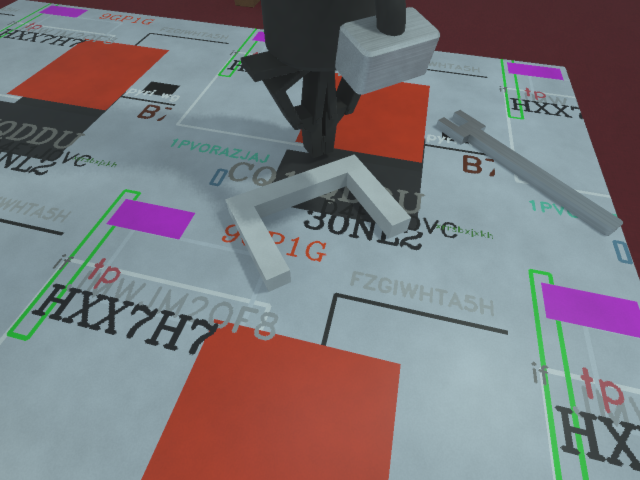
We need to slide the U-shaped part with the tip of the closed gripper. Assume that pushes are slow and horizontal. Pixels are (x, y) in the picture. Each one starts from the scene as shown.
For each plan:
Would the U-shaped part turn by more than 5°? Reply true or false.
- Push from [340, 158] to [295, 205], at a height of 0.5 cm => false
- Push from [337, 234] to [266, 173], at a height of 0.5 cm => false
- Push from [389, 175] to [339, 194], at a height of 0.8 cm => false
